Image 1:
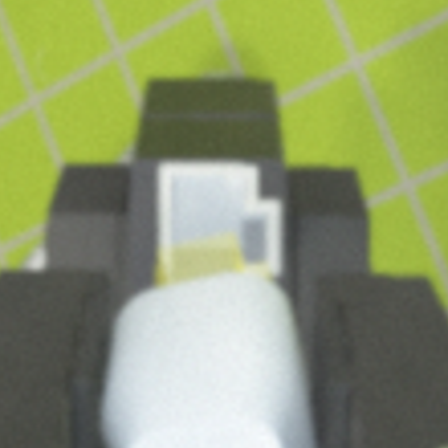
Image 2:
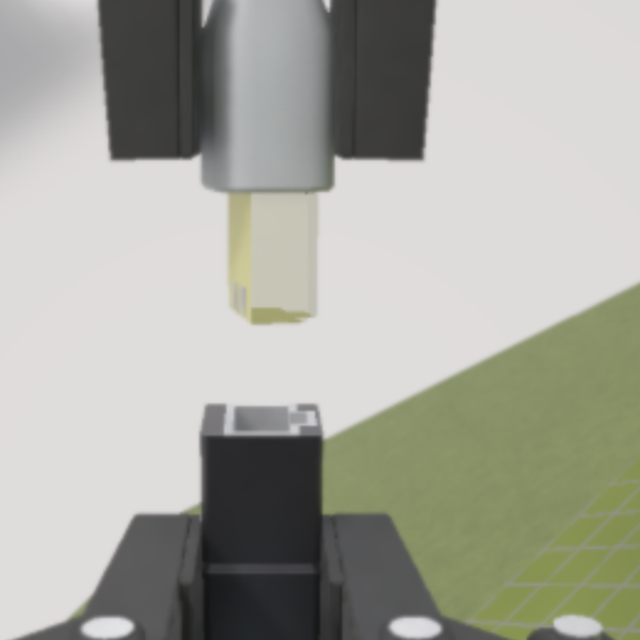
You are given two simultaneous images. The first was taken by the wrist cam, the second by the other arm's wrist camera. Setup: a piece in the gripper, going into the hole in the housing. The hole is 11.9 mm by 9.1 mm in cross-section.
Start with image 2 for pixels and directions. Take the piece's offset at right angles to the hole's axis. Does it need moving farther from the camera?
Yes.
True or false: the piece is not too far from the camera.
True
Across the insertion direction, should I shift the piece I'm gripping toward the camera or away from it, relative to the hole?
I should shift it away from the camera.
